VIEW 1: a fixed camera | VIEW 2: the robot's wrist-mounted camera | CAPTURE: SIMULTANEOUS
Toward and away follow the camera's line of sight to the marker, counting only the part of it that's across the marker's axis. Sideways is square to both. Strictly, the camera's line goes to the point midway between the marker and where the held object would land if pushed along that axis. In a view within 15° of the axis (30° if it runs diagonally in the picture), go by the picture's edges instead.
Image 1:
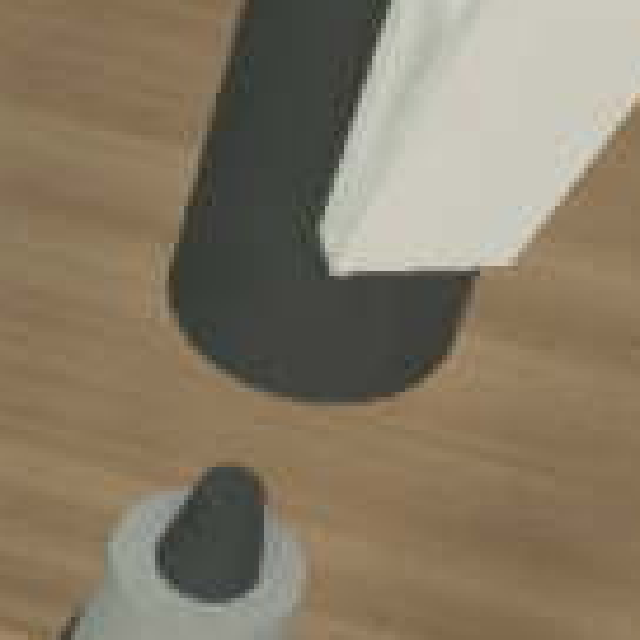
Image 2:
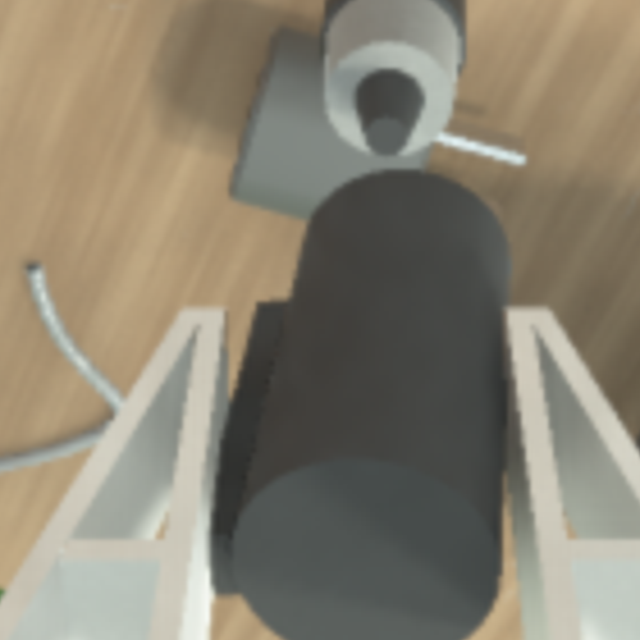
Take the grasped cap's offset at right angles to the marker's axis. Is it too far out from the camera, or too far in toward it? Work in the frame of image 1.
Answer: Too far in toward the camera, 2.1 mm.
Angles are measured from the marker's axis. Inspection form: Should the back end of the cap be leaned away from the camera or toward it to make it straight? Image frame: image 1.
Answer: The back end should be leaned 3° toward the camera.
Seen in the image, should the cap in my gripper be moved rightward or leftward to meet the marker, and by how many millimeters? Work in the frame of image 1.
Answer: Leftward, 1.0 mm
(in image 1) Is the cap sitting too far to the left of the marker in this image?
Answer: No
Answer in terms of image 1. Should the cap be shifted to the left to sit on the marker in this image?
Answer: Yes
